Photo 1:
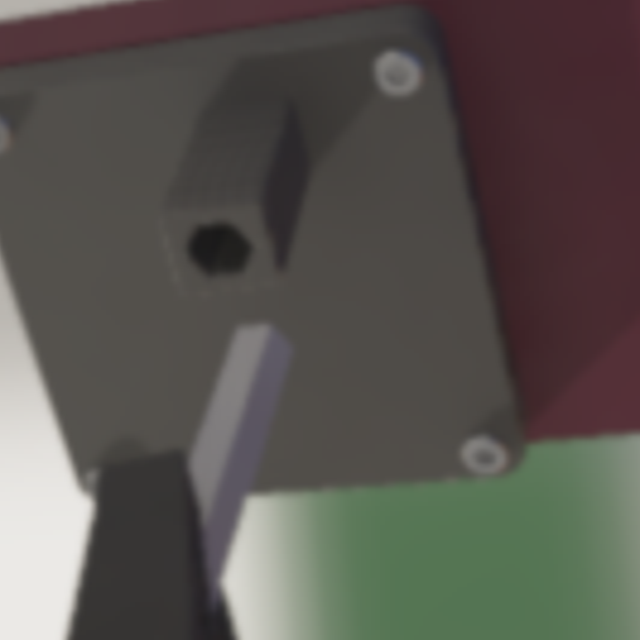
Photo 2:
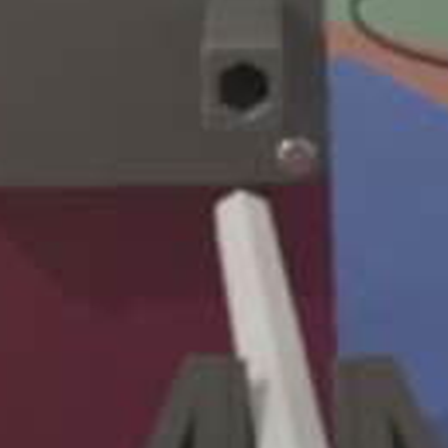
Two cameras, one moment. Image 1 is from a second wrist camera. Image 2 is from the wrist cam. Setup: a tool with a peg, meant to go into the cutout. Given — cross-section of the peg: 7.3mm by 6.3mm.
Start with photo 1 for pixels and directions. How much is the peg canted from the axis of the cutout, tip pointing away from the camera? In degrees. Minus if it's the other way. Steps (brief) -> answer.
If it were straight, the peg would be seen about 35° from end-on
It's seen about 29° from end-on
Its tail end leans 35 - 29 = 6° nearer to the camera, so its tip points further from the camera
Answer: 6
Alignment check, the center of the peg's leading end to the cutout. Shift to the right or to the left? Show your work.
Tip at (260, 351), cutout at (220, 250)
Gap along the axis ≈ 23.5 mm
Pushed straight in, it lands at (289, 243)
Its miss has a component of 64.7 px to the right
Scale that way ≈ 8.37 px/mm
Offset = 64.7 / 8.37 = 7.7 mm
Answer: Left
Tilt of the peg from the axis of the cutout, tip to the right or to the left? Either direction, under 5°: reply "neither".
neither
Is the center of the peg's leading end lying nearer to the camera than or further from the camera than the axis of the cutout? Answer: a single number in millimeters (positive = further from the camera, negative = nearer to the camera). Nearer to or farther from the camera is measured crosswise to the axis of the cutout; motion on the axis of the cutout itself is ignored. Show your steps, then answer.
Photo 1: tip at (260, 351), cutout at (220, 250)
Photo 2: tip at (242, 217), cutout at (243, 89)
Let g be the gap along the axis, d the offset away from photo 1's camera, and s the offset to the right in photo 1
s ≈ 7.7 mm
In photo 1 it looks 9.1 mm out along the axis: 0.53 g + 0.85 d - 0.03 s = 9.1
In photo 2 it looks 0.5 mm across the axis (right is positive): -0.92 d - 0.39 s = 0.5
Solving: g = 23.7 mm, d = -3.8 mm
Answer: -3.8
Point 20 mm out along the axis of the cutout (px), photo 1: (190, 340)
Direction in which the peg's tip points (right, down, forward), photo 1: [0.24, -0.35, 0.90]
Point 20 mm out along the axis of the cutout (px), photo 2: (241, 142)
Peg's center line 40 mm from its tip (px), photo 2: (278, 398)
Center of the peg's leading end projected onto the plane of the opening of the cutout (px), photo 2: (244, 147)
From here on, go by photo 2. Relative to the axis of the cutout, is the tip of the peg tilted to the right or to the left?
Left
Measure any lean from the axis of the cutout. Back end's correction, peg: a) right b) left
b
